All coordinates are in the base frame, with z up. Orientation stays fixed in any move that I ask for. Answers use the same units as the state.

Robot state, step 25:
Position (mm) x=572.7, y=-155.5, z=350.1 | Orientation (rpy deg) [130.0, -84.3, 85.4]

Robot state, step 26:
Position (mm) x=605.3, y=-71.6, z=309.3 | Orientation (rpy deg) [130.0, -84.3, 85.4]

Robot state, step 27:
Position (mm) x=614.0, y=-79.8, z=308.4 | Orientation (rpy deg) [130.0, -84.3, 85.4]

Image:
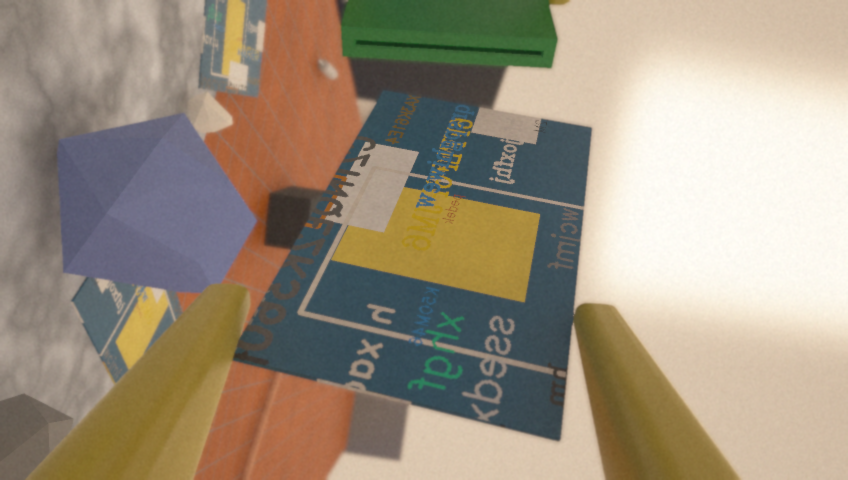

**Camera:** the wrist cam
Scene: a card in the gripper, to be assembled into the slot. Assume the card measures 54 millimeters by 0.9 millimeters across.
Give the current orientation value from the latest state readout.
[130.0, -84.3, 85.4]
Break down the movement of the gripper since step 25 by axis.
x=41.3, y=75.7, z=-41.7
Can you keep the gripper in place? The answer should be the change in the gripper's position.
x=0.0, y=0.0, z=0.0
